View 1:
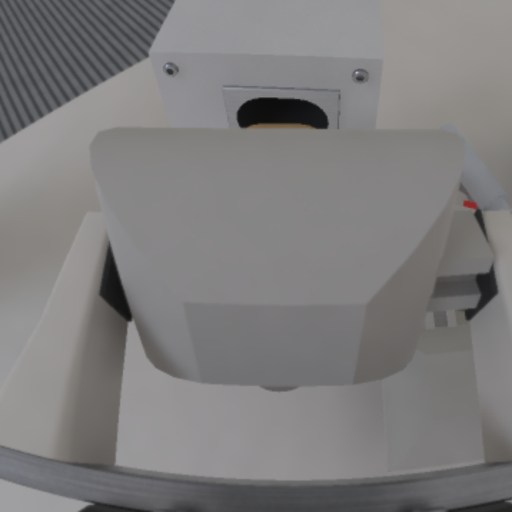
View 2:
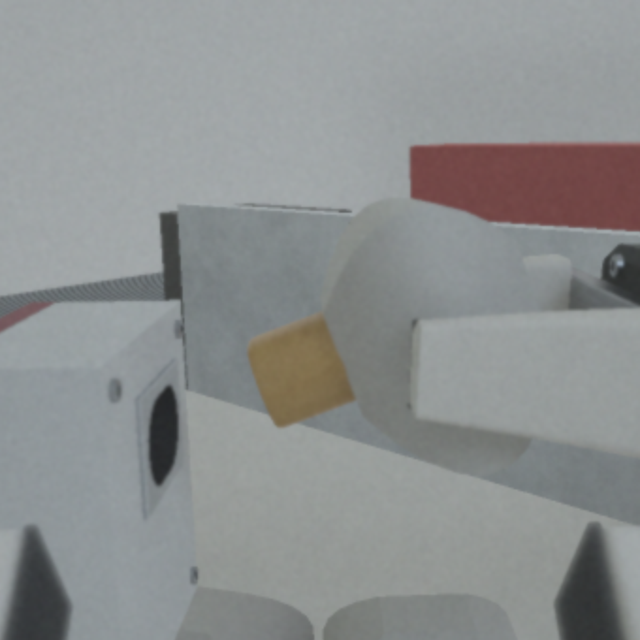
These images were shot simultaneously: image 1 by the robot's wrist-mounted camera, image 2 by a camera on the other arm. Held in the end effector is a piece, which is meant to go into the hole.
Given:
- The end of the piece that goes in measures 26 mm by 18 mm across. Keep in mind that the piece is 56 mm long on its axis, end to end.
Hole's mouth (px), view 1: [282, 121]
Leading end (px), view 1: [280, 155]
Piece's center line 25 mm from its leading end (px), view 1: [278, 221]
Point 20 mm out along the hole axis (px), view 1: [273, 178]
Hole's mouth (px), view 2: [164, 434]
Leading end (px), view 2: [263, 383]
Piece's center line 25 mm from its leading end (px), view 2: [378, 339]
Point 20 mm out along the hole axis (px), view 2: [261, 433]
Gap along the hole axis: 20.6 mm
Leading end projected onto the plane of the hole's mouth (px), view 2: [164, 384]
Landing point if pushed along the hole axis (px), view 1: [289, 96]

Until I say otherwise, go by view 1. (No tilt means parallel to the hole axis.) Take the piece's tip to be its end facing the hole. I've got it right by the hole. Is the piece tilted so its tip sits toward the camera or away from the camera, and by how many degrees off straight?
Tip away from the camera, 20°

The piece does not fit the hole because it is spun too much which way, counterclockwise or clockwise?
clockwise

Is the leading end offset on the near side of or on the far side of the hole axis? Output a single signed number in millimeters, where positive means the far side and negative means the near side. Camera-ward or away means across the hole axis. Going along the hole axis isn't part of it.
-10.2

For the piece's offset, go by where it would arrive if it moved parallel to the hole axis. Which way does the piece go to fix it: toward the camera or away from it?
Away from the camera, 10.2 mm.

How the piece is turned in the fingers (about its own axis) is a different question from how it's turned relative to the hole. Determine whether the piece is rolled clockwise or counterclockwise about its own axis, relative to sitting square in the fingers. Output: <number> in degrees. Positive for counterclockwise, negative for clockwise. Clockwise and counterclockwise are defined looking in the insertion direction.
-1

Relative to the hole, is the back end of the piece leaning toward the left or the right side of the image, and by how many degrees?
Toward the right side, 3 degrees

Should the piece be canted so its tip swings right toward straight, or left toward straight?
Right

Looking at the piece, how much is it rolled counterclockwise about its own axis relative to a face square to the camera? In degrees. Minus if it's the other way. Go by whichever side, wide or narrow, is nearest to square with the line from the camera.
2

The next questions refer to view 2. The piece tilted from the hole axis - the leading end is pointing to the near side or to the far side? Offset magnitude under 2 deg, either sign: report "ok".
ok
